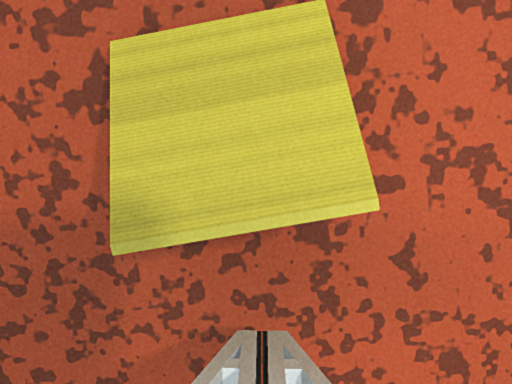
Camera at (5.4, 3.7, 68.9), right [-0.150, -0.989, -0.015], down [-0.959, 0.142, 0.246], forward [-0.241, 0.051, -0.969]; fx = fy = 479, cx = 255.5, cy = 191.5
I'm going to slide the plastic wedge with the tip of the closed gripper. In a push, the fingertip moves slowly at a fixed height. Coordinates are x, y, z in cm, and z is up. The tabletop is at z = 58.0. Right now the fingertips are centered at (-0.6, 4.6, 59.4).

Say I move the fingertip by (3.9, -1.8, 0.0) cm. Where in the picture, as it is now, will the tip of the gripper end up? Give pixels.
(323, 167)

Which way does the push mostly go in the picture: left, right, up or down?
up

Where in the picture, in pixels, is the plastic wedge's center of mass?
(235, 137)

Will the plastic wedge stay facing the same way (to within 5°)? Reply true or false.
false
